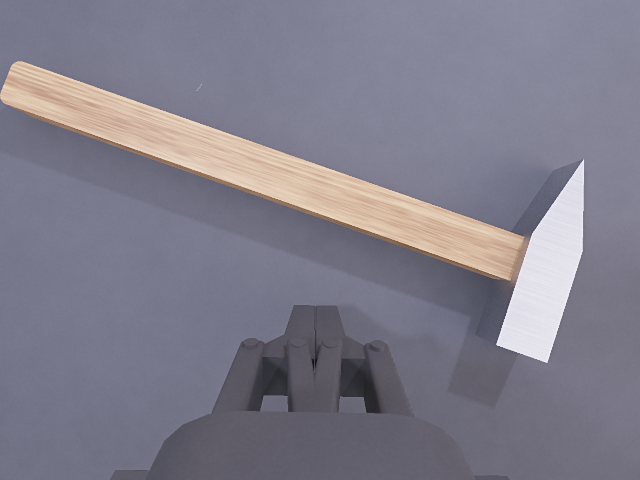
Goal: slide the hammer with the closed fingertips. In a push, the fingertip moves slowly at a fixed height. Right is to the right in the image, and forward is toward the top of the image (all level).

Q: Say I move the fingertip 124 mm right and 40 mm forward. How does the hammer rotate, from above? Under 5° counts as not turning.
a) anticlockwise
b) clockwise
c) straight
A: a

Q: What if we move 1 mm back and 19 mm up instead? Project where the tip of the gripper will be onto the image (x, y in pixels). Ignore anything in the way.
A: (314, 331)

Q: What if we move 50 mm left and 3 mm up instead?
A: (188, 322)

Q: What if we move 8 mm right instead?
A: (336, 321)

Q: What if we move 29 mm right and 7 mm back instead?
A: (387, 339)
